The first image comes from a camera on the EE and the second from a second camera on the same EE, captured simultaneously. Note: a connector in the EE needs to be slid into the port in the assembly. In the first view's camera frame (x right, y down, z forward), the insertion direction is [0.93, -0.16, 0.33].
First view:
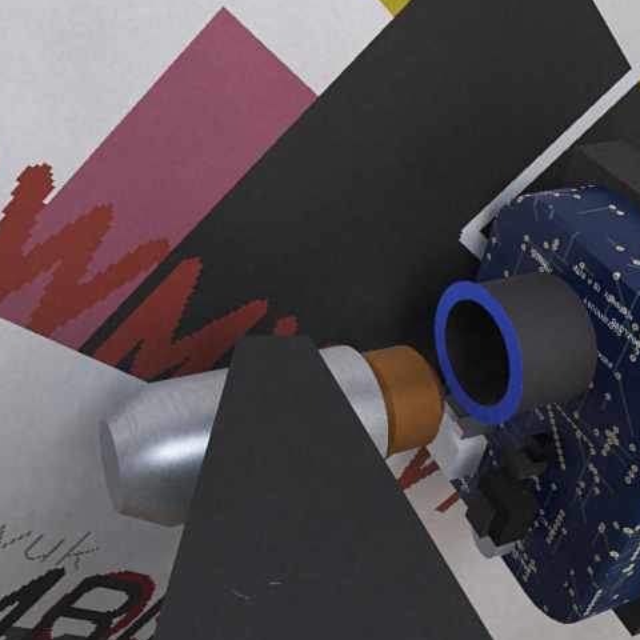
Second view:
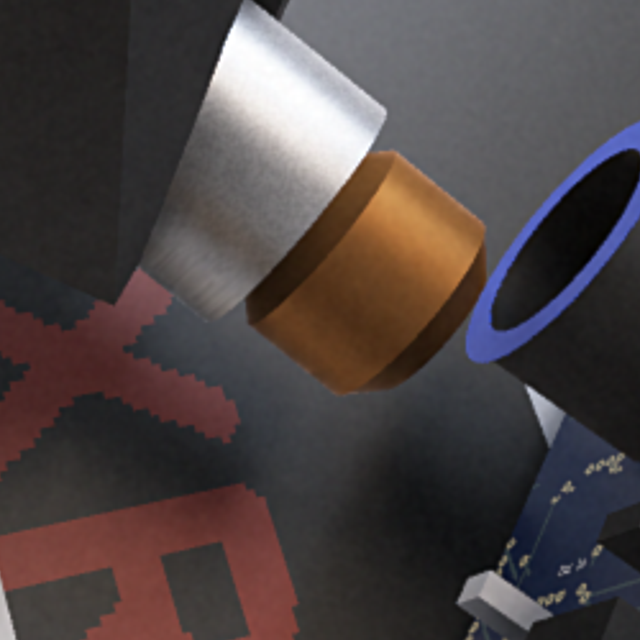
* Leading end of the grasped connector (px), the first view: (423, 392)
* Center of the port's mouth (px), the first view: (475, 352)
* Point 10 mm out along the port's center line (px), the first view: (422, 365)
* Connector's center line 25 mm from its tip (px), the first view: (294, 422)
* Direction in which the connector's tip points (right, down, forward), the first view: [0.91, -0.13, 0.39]
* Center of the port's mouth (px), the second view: (563, 240)
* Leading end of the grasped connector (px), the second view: (432, 329)
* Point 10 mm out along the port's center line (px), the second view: (462, 168)
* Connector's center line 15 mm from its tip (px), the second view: (283, 208)
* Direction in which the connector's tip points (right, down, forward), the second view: [0.78, 0.63, 0.02]
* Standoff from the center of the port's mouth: 5 mm
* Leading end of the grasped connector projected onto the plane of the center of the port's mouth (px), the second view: (484, 366)
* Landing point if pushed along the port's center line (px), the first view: (447, 386)
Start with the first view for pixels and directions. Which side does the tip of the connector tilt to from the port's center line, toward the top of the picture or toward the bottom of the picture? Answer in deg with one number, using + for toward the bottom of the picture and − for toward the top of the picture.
1
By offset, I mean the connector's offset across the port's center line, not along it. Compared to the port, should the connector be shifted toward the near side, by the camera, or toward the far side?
Toward the near side, 11 mm.
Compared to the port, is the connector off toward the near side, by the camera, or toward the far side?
Toward the far side, 11 mm.
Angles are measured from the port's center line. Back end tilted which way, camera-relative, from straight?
Toward the camera.
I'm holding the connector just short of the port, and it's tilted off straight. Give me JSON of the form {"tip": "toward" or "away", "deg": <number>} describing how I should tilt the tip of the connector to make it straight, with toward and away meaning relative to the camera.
{"tip": "toward", "deg": 4}
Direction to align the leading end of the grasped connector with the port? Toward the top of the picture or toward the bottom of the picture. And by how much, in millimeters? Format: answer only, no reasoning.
Up, 4 mm
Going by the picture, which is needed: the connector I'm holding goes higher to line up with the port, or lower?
higher
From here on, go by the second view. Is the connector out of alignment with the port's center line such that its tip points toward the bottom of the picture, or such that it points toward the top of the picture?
Down
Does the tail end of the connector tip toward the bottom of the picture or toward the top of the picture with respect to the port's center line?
Up
